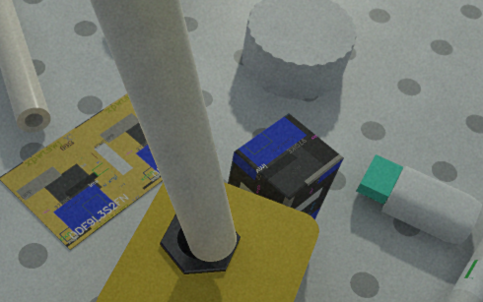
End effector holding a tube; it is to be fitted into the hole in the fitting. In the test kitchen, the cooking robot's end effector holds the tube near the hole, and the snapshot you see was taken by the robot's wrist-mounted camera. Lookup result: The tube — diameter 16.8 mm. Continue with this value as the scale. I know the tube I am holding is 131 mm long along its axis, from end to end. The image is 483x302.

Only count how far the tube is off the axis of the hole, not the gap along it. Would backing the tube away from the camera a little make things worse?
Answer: No

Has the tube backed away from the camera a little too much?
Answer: No

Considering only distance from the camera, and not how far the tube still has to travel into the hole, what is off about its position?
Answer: It is too close to the camera

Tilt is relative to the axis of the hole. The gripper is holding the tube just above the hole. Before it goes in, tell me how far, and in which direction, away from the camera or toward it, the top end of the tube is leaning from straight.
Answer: 4 degrees, toward the camera

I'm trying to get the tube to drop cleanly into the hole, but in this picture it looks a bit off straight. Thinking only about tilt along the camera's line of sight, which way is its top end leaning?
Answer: Toward the camera

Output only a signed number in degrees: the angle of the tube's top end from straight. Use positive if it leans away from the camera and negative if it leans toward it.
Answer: -4

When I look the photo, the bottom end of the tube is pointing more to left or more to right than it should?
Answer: right

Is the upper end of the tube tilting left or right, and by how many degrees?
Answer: Left, 14 degrees

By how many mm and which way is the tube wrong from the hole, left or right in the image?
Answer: 4 mm right
